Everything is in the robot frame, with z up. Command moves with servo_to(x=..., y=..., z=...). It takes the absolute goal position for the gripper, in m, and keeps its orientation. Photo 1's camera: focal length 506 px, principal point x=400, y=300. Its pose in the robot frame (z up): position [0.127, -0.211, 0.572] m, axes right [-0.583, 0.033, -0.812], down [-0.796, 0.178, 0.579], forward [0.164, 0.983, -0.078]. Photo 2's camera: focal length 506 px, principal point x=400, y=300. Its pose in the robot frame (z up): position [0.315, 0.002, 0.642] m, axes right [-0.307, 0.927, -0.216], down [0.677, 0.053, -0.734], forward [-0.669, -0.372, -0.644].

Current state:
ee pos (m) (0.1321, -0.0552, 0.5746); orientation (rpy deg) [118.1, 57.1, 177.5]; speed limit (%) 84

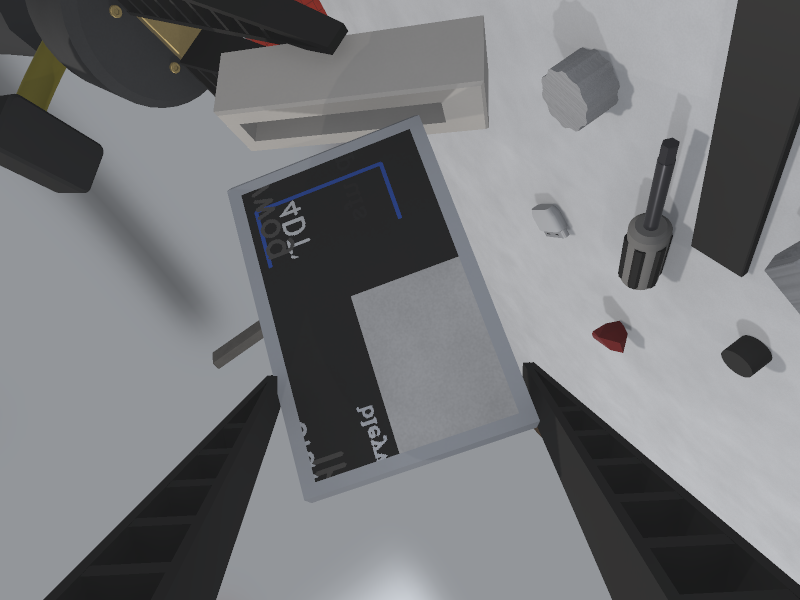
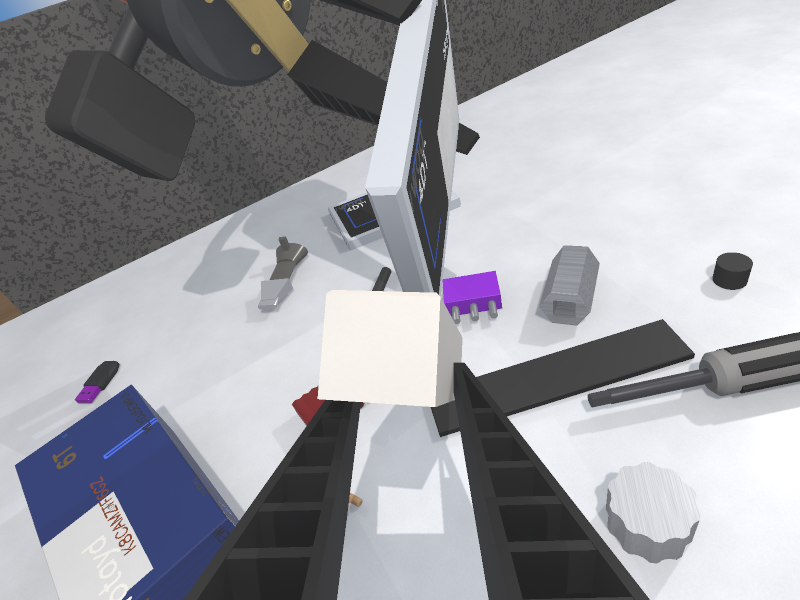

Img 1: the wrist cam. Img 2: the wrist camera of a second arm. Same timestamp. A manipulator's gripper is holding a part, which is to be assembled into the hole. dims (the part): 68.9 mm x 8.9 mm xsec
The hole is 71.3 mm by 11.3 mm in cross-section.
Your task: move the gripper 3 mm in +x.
servo_to(x=0.1351, y=-0.0552, z=0.5746)
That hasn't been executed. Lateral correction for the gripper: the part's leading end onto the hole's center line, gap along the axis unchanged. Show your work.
Now at (0.1321, -0.0552, 0.5746)
Move by (-0.0030, -0.0003, -0.0040)
x: 0.1321 - 0.0030 = 0.1291
y: -0.0552 - 0.0003 = -0.0555
z: 0.5746 - 0.0040 = 0.5706
Answer: servo_to(x=0.1291, y=-0.0555, z=0.5706)
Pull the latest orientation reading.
[118.1, 57.1, 177.5]
